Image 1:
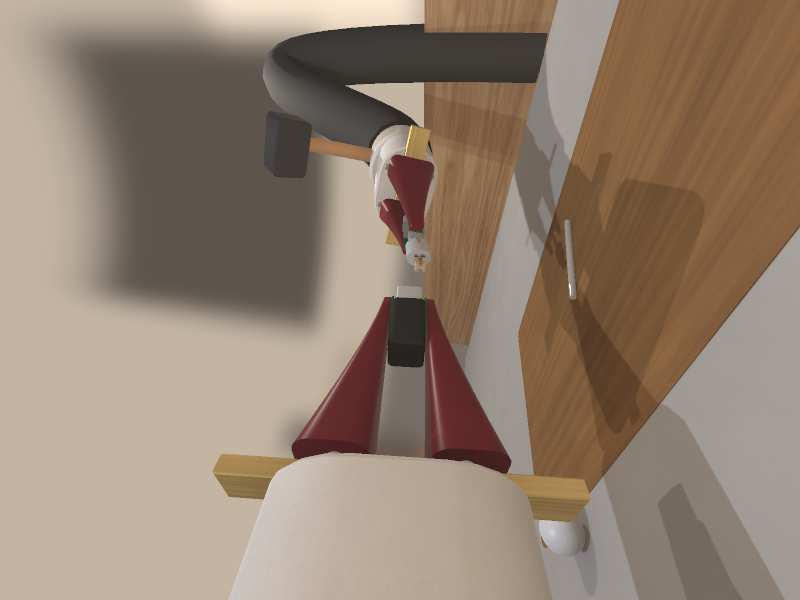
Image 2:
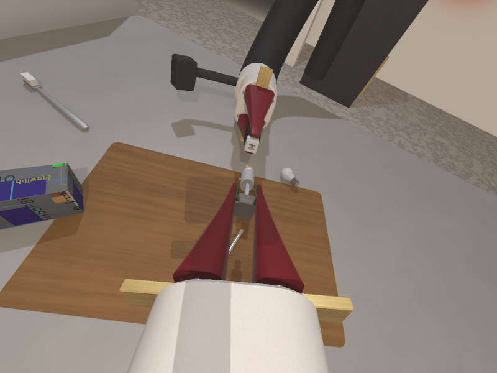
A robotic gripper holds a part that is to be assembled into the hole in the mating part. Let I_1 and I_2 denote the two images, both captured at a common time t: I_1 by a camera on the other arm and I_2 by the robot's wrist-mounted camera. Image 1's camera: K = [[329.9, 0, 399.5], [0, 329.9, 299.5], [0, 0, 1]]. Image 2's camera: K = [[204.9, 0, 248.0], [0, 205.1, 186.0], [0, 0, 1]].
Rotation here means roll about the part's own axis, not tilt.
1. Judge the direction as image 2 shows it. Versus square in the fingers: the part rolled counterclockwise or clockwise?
Clockwise

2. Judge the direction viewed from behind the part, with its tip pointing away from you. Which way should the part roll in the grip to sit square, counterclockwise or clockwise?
Counterclockwise

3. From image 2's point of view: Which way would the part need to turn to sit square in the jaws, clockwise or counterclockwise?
Counterclockwise

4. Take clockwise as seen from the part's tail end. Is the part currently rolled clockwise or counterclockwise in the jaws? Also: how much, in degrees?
11° clockwise
